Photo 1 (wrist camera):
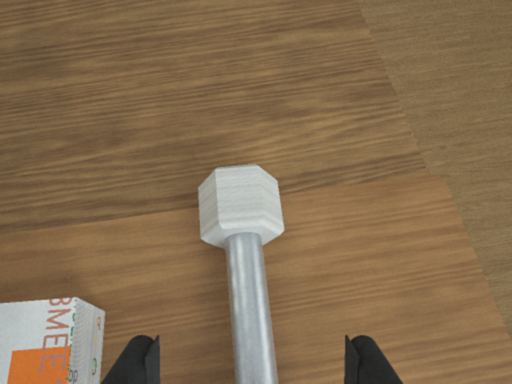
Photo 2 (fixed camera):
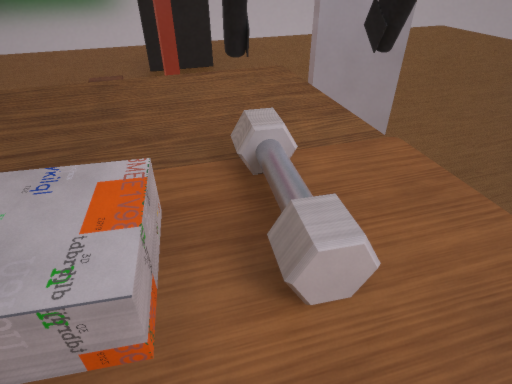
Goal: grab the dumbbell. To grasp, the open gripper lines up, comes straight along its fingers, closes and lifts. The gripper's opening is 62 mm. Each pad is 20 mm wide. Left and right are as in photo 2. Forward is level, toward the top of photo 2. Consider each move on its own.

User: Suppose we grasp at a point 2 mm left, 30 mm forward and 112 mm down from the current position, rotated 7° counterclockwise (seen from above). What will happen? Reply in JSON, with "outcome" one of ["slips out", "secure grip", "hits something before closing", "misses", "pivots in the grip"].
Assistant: {"outcome": "secure grip"}

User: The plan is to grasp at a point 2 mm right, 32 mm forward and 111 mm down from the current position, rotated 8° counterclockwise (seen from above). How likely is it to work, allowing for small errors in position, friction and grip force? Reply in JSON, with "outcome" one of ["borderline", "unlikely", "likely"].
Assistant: {"outcome": "likely"}

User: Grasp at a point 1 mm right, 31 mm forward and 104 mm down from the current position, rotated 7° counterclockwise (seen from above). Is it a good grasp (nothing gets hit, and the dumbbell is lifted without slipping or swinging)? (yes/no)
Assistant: yes

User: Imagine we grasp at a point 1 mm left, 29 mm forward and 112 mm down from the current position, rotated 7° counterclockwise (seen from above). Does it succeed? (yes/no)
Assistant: yes

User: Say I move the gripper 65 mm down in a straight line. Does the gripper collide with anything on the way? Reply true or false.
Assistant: false

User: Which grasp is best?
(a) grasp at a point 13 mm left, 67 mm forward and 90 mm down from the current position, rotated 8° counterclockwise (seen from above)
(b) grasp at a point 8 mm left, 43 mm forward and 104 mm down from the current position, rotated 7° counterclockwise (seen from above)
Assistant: (b)

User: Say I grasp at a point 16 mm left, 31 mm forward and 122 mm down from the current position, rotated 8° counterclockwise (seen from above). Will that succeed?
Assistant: Yes
